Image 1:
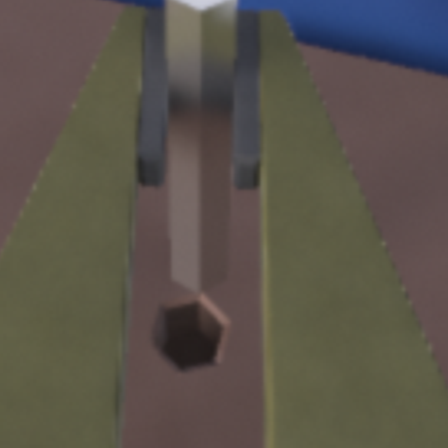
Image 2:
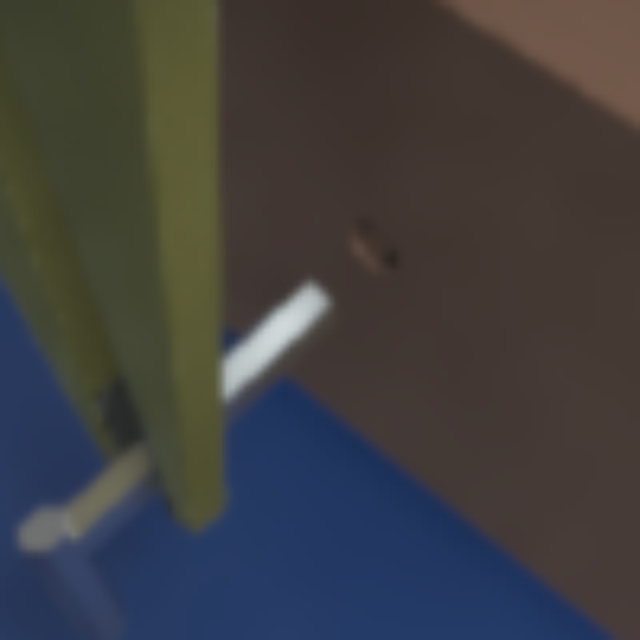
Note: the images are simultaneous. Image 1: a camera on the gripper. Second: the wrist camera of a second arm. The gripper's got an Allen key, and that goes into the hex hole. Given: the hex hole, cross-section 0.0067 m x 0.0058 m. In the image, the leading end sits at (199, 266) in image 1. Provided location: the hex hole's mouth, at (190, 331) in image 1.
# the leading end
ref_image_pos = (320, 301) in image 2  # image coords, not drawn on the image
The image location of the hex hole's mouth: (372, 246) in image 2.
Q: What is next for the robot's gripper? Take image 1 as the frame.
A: Swing the Allen key's rear end 7° closer to the camera, pivoting on its leading end. Twist it 14° clockwise, as seen from its rear end. Move the Allen key 0.9 mm left and 2.7 mm closer to the camera. Then push it straight in.
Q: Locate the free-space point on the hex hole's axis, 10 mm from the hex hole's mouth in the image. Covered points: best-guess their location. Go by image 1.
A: (189, 283)
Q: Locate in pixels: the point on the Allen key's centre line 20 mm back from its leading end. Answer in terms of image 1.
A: (200, 122)
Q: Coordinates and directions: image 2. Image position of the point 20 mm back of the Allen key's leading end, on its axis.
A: (186, 425)
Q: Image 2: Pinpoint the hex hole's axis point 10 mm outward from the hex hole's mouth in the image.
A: (304, 296)
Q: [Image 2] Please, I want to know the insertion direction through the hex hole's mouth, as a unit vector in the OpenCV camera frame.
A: [0.72, -0.57, 0.40]
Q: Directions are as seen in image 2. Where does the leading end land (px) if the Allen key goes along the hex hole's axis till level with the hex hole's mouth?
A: (371, 263)
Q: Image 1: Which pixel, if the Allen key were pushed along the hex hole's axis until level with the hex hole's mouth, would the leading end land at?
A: (199, 303)
